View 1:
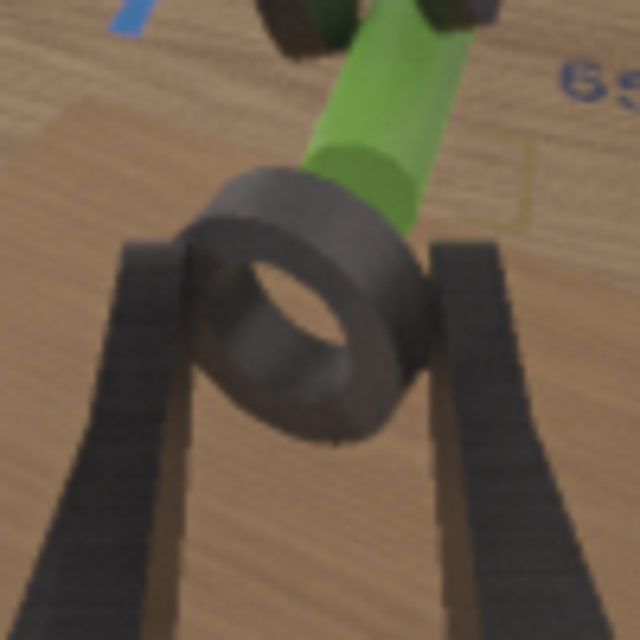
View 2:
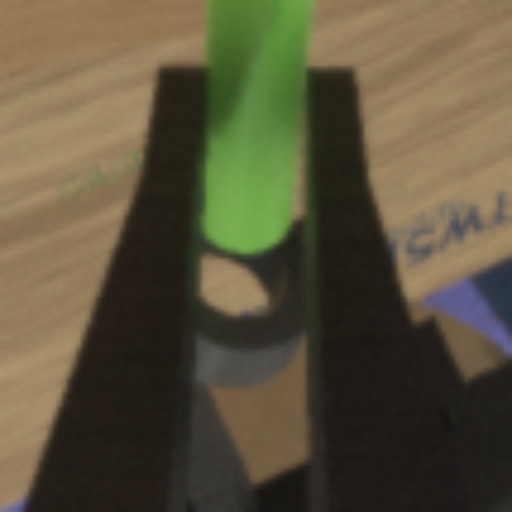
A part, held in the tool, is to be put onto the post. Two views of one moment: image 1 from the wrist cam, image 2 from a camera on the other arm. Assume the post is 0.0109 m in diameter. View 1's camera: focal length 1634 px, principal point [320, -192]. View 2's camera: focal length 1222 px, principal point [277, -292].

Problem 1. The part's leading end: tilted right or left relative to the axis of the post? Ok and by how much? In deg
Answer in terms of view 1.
14° right

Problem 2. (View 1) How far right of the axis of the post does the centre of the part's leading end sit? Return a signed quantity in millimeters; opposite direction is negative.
0
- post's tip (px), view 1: [356, 195]
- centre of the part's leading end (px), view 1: [320, 278]
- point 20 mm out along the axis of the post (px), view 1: [294, 364]
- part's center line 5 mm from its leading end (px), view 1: [288, 318]
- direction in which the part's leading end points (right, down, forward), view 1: [0.50, -0.40, 0.77]
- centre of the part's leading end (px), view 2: [236, 267]
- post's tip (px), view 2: [244, 210]
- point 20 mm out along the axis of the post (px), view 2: [236, 315]
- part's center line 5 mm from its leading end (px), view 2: [223, 294]
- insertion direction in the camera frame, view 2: [0.06, -0.86, -0.51]
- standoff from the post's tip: 10 mm
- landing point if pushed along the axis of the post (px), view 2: [240, 210]
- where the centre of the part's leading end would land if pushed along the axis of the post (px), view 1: [351, 196]
